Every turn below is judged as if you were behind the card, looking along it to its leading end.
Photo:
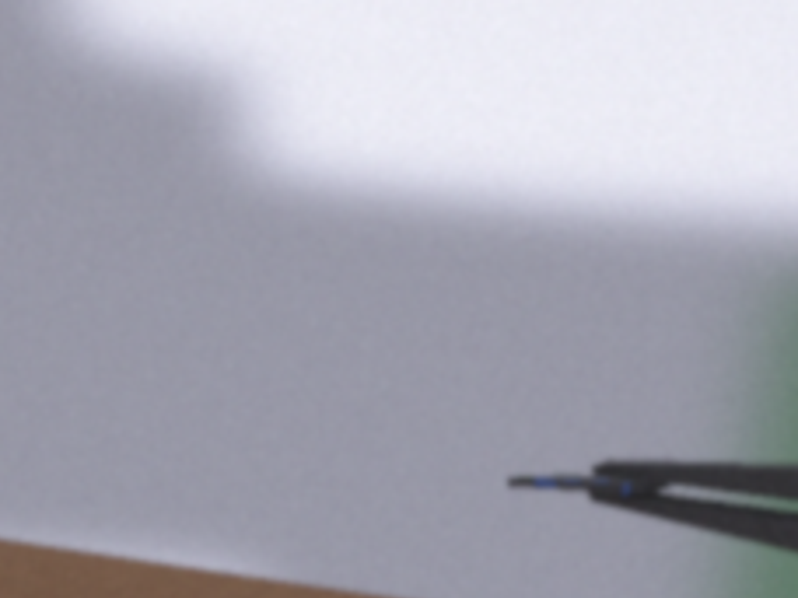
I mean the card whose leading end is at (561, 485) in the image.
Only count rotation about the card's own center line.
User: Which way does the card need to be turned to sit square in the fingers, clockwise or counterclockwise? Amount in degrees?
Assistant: counterclockwise, 5 deg

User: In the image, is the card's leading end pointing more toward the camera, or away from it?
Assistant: toward
